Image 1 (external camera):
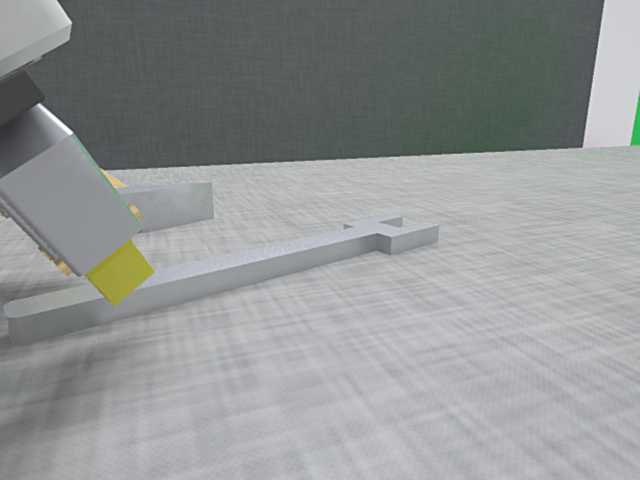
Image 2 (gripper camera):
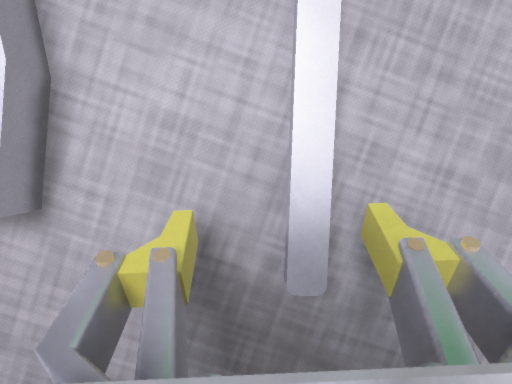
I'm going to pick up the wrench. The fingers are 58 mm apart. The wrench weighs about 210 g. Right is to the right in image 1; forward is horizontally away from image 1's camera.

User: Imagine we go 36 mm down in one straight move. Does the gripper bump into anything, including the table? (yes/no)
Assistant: yes
